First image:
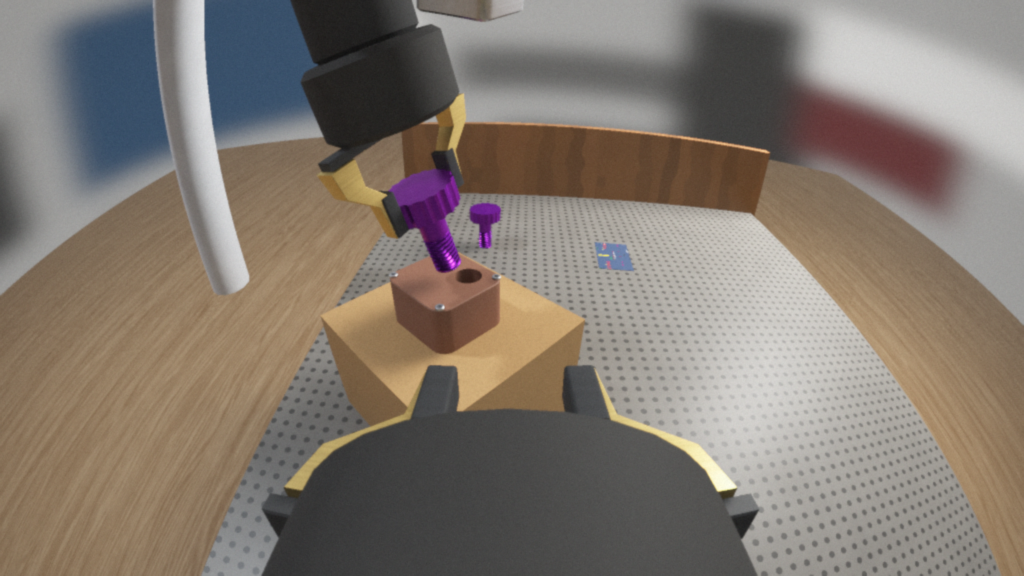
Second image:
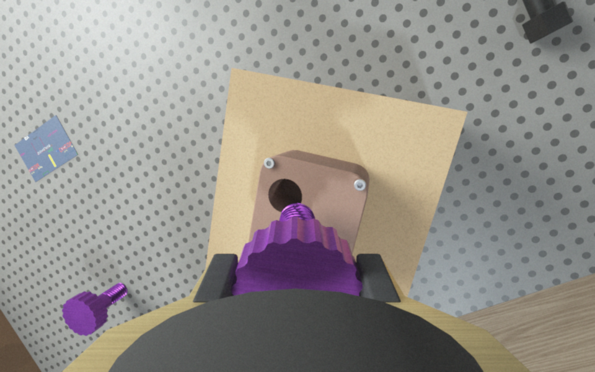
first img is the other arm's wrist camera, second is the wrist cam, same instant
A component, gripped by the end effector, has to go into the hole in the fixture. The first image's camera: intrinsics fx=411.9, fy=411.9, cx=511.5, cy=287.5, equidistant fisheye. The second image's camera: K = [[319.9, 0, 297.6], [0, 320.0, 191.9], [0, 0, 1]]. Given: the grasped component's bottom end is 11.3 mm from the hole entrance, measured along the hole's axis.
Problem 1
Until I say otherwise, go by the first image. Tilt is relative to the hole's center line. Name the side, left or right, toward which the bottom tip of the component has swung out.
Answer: right
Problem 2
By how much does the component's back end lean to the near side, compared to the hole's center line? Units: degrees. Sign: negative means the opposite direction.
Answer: +5
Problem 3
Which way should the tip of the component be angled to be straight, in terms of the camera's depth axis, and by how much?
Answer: Toward the camera, 5°
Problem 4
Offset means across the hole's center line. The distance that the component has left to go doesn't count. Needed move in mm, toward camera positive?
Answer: -1.6 mm
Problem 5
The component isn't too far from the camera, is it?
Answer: No, it isn't.
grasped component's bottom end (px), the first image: [448, 264]
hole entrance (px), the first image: [468, 275]
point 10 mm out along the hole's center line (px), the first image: [467, 264]
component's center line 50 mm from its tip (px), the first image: [425, 206]
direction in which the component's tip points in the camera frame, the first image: [0.22, 0.73, 0.64]
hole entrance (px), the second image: [285, 196]
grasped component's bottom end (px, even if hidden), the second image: [297, 218]
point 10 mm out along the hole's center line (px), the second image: [280, 200]
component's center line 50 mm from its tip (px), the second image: [297, 271]
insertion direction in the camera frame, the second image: [0.24, -0.21, 0.95]
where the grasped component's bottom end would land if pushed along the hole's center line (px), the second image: [301, 213]
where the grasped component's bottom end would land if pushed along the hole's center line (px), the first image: [449, 278]
